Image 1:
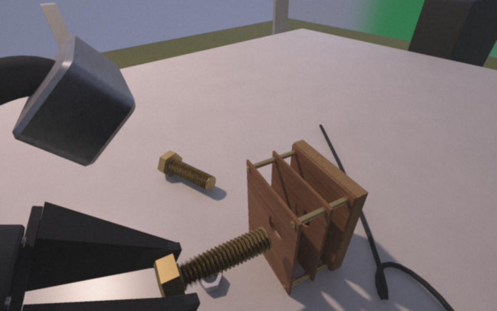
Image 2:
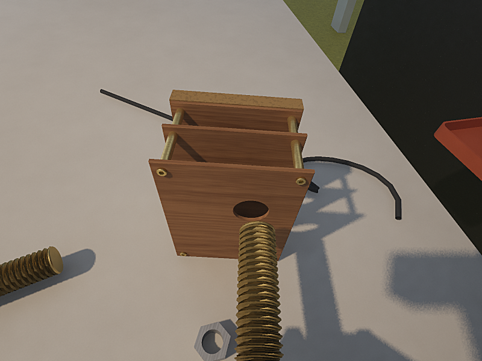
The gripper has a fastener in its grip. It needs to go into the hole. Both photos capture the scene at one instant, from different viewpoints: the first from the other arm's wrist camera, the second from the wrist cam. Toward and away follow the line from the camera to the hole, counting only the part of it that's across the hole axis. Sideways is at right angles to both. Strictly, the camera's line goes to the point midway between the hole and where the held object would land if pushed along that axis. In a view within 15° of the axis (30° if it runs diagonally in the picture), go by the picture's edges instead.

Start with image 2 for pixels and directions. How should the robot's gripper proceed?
Move the fastener 3.5 mm to the left and 1.8 mm toward the viewer. Then slide it straight in.
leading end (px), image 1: [266, 237]
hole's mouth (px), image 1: [275, 227]
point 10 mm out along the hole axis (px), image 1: [264, 232]
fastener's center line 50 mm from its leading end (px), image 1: [206, 265]
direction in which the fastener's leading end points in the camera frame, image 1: [0.89, -0.28, 0.37]
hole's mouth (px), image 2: [250, 211]
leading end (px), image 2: [257, 229]
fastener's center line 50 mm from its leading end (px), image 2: [258, 333]
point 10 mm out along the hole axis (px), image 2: [250, 226]
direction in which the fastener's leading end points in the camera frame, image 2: [0.03, -0.75, 0.66]
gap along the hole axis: 11.0 mm
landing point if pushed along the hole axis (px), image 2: [257, 213]
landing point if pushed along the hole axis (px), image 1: [277, 232]
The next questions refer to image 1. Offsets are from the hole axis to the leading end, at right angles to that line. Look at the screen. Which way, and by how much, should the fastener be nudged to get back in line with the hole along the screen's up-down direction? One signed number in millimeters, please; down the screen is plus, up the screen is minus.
-3.9 mm
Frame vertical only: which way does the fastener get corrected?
Toward the top
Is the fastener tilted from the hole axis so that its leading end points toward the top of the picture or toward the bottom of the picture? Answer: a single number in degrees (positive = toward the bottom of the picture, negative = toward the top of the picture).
0.6
